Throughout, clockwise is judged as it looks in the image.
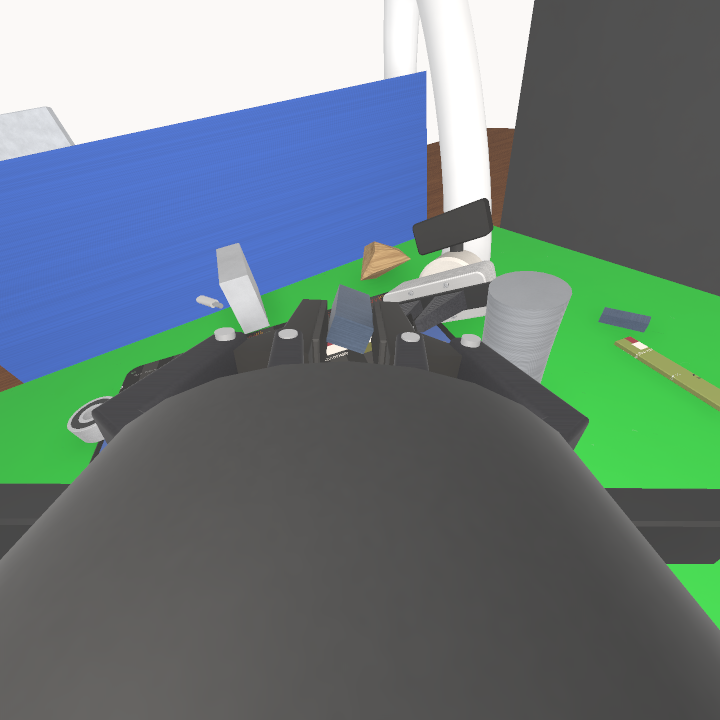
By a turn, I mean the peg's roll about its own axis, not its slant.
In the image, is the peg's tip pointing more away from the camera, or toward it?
away

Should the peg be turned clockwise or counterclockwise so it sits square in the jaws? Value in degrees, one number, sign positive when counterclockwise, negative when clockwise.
19

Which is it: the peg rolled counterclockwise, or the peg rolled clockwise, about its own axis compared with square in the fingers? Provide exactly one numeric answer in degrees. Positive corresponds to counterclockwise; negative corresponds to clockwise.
-19
